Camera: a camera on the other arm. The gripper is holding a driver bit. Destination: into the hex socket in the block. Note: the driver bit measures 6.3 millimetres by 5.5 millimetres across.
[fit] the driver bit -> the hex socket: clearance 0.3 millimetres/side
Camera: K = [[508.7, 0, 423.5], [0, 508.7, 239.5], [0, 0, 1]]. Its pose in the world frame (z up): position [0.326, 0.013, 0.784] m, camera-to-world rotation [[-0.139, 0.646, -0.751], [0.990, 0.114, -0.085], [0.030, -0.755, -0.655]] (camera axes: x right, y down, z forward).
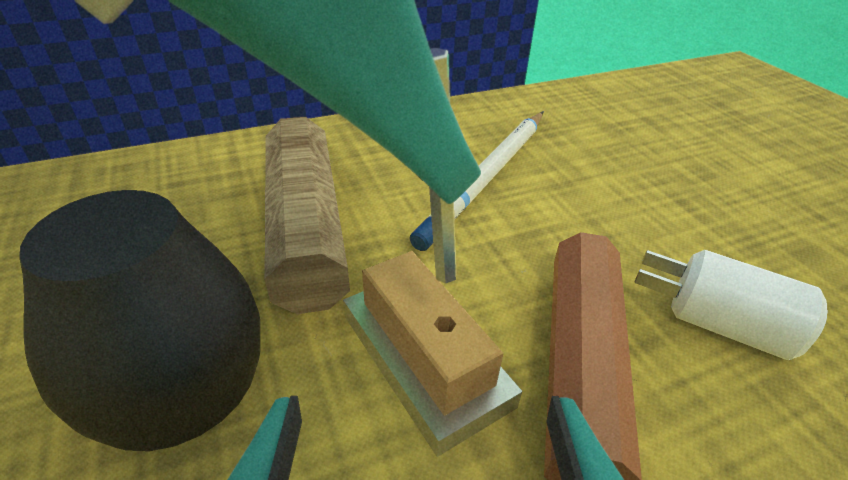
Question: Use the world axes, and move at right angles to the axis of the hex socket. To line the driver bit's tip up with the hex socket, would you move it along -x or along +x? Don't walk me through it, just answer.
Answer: -x
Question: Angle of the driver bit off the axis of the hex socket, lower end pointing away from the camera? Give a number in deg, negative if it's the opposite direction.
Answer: 0
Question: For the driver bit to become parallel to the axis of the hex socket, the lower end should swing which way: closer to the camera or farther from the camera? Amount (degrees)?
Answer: 0°
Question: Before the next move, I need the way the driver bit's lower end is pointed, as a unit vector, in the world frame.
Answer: [0.00, 0.10, -0.99]
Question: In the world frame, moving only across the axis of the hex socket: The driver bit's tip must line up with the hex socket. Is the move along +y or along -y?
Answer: +y
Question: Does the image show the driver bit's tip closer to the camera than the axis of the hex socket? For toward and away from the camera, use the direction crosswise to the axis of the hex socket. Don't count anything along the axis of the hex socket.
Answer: yes
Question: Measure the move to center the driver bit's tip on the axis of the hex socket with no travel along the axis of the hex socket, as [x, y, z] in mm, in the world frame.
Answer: [-1.3, 0.7, 0.0]
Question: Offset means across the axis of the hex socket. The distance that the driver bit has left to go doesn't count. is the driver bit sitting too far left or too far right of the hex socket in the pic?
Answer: too far left
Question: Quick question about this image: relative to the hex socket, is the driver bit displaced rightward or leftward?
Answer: It's displaced leftward.
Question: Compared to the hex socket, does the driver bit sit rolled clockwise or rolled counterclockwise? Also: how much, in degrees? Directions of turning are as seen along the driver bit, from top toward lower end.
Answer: counterclockwise, 21°
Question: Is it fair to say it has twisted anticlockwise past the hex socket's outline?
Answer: Yes
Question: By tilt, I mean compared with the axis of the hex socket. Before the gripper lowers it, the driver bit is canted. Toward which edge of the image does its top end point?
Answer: Left
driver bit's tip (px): (446, 276)
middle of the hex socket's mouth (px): (445, 323)
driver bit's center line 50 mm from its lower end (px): (437, 109)
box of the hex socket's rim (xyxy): [434, 316, 455, 331]
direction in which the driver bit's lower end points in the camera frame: [0.07, 0.76, 0.64]
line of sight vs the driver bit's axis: 46°
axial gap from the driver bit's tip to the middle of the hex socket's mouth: 2.2 cm
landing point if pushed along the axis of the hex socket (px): (442, 326)
